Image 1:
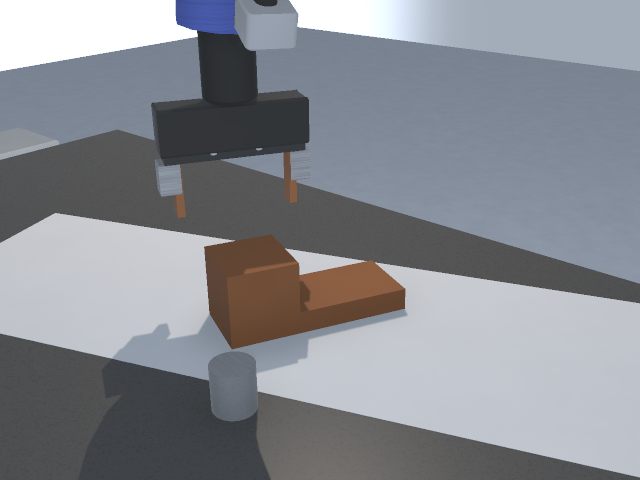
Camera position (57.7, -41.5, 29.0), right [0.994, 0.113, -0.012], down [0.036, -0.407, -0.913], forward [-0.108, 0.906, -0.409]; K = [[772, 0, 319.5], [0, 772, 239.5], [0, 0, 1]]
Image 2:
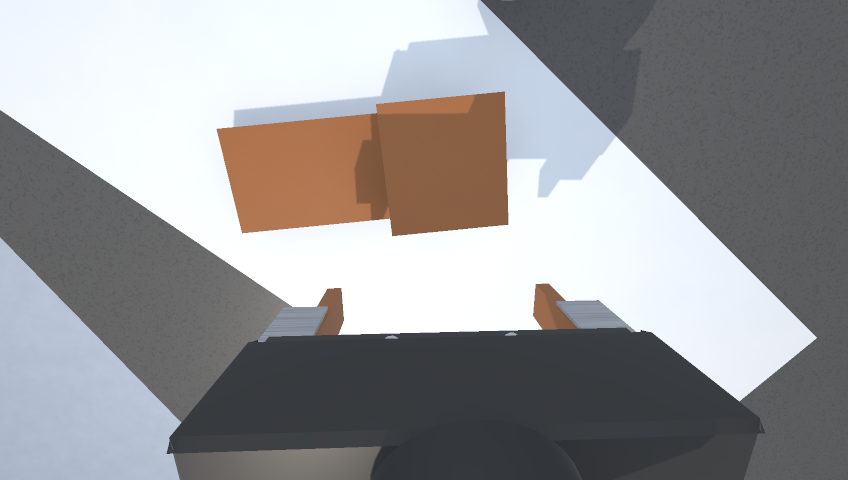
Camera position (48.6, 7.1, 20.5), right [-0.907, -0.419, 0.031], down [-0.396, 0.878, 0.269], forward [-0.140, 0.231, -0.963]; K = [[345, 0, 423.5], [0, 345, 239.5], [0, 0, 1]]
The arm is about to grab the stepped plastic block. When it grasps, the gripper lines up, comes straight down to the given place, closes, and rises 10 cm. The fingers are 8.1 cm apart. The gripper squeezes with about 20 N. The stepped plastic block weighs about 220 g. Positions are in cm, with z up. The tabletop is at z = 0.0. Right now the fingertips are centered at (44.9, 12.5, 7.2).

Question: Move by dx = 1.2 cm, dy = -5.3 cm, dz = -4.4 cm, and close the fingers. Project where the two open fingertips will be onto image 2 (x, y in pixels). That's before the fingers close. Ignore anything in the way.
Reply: (376, 168) and (536, 166)

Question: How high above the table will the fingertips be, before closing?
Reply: 2.8 cm

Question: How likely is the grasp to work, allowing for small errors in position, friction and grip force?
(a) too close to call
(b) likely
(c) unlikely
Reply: b
